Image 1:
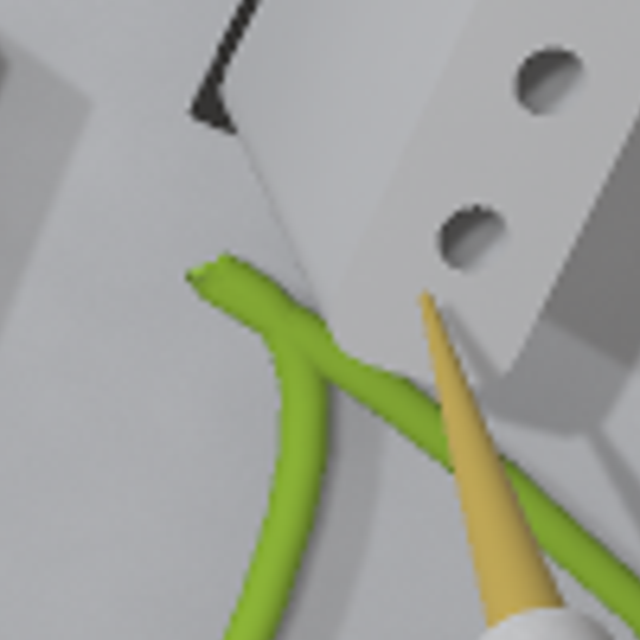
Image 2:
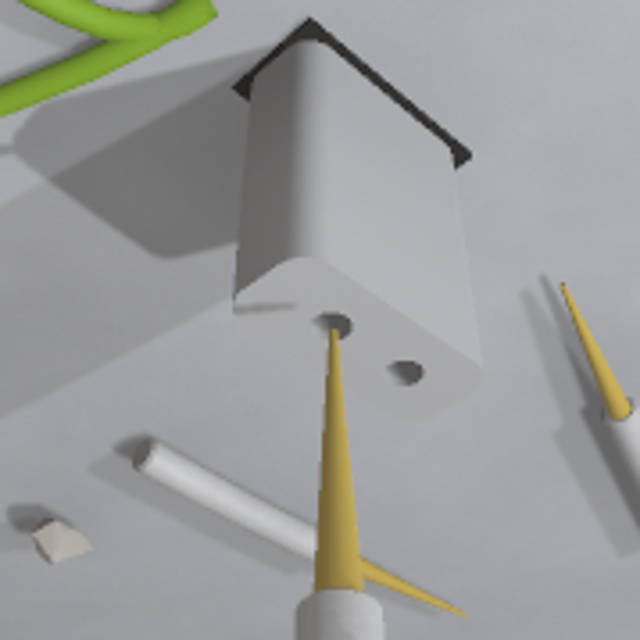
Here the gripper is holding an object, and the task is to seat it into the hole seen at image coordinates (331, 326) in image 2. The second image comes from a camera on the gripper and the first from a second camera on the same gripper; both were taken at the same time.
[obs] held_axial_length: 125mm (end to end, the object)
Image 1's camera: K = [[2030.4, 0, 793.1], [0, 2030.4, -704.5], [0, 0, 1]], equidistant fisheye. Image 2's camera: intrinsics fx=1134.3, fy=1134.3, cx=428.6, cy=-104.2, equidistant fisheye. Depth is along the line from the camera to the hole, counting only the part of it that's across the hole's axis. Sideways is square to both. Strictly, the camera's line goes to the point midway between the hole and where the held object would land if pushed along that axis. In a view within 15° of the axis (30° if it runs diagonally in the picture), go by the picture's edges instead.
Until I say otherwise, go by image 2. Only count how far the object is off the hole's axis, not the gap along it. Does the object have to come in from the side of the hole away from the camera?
No
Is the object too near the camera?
Yes
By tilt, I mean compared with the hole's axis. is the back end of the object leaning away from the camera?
no
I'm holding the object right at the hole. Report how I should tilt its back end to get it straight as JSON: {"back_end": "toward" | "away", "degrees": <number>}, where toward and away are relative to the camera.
{"back_end": "away", "degrees": 7}
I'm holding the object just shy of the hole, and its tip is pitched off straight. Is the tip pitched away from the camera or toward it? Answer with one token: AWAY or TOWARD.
AWAY
